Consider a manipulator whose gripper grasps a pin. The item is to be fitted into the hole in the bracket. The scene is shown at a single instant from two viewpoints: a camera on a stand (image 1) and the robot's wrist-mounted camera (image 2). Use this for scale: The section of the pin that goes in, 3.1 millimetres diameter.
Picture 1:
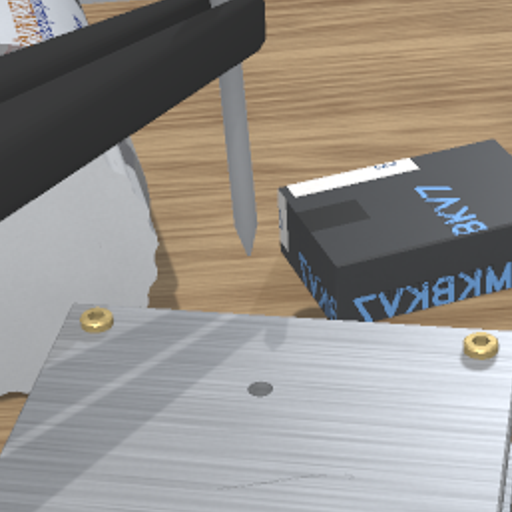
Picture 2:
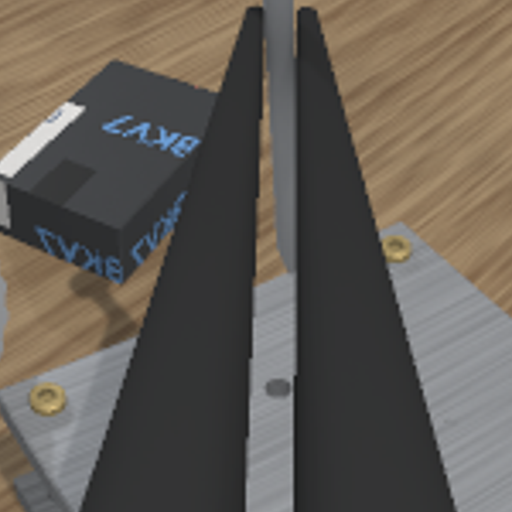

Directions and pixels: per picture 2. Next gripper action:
Swing the pin's rear end 3.3° right, pivoting on its bottom. Shift the pin 1.1 mm left and 1.6 mm away from the camera. Then slide it straight in.
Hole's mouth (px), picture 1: [260, 389]
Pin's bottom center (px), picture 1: [249, 255]
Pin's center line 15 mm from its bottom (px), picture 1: [238, 155]
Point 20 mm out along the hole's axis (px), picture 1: [253, 271]
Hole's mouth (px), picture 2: [278, 388]
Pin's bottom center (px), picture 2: [291, 274]
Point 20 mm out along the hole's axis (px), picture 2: [281, 286]
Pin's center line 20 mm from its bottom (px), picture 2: [285, 147]
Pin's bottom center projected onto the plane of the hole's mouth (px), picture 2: [286, 397]
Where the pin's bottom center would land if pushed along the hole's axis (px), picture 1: [257, 397]

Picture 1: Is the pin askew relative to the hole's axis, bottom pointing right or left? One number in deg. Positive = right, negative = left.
2.0

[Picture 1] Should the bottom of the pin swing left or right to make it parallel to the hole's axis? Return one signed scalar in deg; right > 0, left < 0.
-2.0
